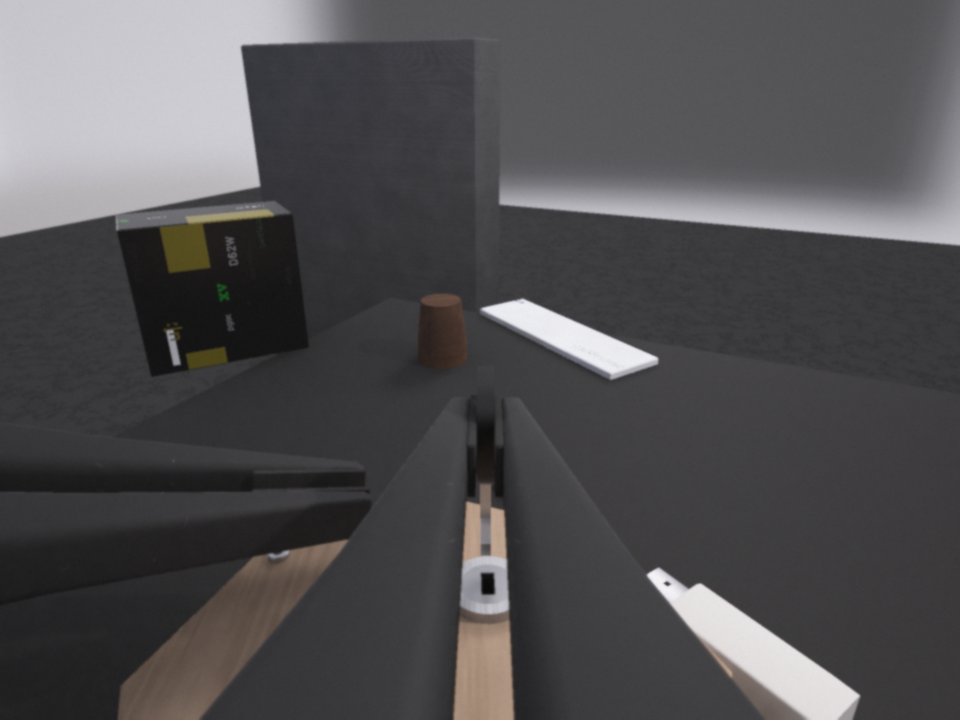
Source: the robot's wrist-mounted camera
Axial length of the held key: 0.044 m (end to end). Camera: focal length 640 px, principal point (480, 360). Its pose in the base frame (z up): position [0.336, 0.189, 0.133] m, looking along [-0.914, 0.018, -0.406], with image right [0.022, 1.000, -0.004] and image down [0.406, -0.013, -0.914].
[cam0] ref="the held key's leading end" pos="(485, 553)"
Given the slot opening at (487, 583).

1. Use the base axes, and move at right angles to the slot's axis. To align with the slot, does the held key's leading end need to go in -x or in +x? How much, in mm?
+x, 5.1 mm

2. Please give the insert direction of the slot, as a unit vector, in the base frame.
[0.00, 0.00, -1.00]

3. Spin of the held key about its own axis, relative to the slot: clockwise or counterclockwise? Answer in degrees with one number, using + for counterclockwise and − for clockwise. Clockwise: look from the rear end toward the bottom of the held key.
-1.9

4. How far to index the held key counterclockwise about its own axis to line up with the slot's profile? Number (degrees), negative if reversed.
1.9

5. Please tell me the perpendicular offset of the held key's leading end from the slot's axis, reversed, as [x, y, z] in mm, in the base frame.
[5.1, 0.3, 0.0]

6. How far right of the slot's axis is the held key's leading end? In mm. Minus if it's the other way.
-0.5

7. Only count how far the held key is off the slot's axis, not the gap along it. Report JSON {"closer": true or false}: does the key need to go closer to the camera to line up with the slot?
{"closer": true}

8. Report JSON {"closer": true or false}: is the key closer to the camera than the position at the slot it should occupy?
{"closer": false}

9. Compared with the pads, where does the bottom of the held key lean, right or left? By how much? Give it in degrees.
right, 0.4 deg

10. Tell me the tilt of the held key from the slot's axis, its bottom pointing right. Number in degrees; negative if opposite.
0.0

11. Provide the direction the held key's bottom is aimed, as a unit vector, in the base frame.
[0.00, 0.00, -1.00]

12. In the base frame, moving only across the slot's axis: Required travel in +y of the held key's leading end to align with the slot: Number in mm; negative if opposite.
0.3
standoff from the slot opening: 4.0 mm
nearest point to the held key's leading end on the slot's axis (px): (488, 569)
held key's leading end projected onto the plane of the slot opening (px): (485, 567)
